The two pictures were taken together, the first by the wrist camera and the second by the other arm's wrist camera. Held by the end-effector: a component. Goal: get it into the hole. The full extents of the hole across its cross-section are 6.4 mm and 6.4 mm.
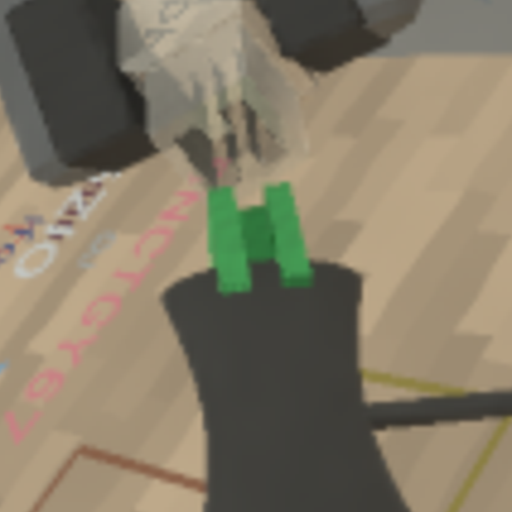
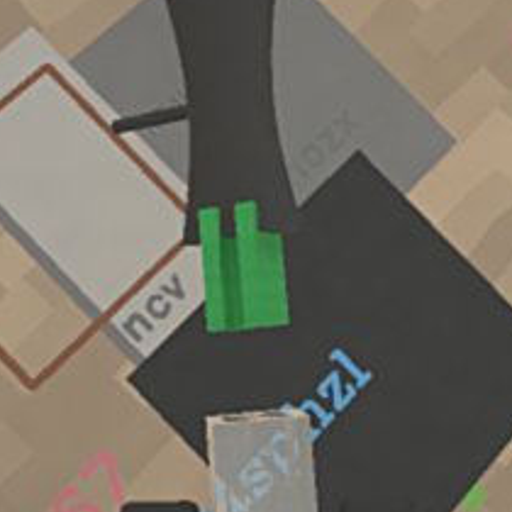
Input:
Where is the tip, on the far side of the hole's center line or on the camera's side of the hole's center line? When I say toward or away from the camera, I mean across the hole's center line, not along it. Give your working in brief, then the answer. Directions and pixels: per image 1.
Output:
Image 1: tip at (249, 219), hole at (230, 146)
Image 2: tip at (248, 327), hole at (255, 416)
Let g be the gap along the axis, d the offset away from image 1's camera, and s the offset to the right in image 1
s ≈ 0.6 mm
In image 1 it looks 5.5 mm out along the axis: 0.5 g + 0.87 d = 5.5
In image 2 it looks 8.6 mm out along the axis: 1.0 g + 0.08 d + 0.03 s = 8.6
Solving: g = 8.5 mm, d = 1.5 mm
Answer: far side

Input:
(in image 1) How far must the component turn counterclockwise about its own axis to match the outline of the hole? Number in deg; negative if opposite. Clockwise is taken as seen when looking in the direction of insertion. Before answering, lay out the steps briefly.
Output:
Across its tip, its midline runs from (207, 222) to (290, 215)
Matched to the hole, that would run from (214, 240) to (283, 197)
So it's rolled about 33° clockwise
Answer: 33

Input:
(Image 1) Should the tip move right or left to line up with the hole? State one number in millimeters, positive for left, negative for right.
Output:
0.6

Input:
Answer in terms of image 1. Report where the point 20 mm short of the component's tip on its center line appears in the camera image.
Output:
(280, 387)

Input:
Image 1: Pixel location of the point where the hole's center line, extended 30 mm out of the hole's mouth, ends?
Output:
(264, 383)

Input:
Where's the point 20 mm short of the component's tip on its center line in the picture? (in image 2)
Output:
(232, 136)

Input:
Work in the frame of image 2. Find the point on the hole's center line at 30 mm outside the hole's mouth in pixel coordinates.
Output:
(234, 118)

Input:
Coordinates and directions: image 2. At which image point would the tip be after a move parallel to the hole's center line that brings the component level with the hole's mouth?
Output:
(255, 415)

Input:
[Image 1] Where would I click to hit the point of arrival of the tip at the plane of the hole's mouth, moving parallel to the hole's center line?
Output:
(240, 161)
